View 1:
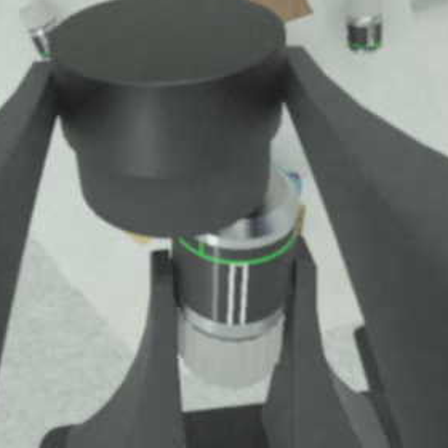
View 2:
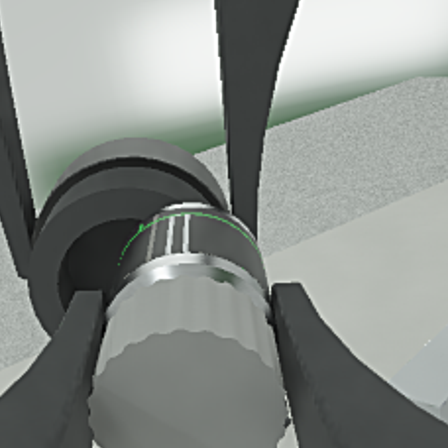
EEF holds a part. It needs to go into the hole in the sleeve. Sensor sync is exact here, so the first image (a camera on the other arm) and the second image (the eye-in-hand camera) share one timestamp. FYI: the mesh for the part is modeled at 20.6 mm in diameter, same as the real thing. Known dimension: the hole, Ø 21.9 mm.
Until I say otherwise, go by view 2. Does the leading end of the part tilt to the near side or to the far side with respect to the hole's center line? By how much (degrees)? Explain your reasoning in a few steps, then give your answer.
If it were straight, the part would be seen about 23° from end-on
It's seen about 23° from end-on
Its tail end leans 23 - 23 = 0°
Final answer: 0°

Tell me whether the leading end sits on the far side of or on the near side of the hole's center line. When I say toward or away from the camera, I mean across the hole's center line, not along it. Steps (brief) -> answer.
View 2: leading end at (191, 266), hole at (130, 288)
View 1: leading end at (234, 183), hole at (174, 170)
Let g be the gap along the axis, d the offset away from view 2's camera, and s the offset to the right in view 2
s ≈ 8.8 mm
In view 2 it looks -4.3 mm out along the axis: 0.43 g + 0.9 d - 0.09 s = -4.3
In view 1 it looks 2.5 mm out along the axis: 0.8 g - 0.59 d - 0.1 s = 2.5
Solving: g = 1.0 mm, d = -4.4 mm
Final answer: near side

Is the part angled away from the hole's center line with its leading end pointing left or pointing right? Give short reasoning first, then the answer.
Leading end at (191, 266)
30 mm back along its center line: (188, 379)
If it were straight, that would be at (197, 378)
The difference has a component of 8.9 px left
At about 9.41 px/mm, that's 8.9 / 9.41 = 0.9 mm
Its tail end leans asin(0.9 / 30) = 2° that way, so its leading end points right
Final answer: right

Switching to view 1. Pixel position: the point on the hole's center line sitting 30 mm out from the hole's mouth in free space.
(181, 300)

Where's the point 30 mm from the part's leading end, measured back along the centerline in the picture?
(228, 314)

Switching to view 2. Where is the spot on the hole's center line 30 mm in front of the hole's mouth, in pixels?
(114, 403)

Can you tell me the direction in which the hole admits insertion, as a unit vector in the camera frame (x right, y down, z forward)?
[-0.01, -0.46, 0.89]

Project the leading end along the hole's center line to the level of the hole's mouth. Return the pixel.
(191, 264)

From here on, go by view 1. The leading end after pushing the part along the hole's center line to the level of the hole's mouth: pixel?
(234, 178)

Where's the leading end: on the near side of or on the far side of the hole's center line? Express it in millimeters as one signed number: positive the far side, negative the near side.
-2.2
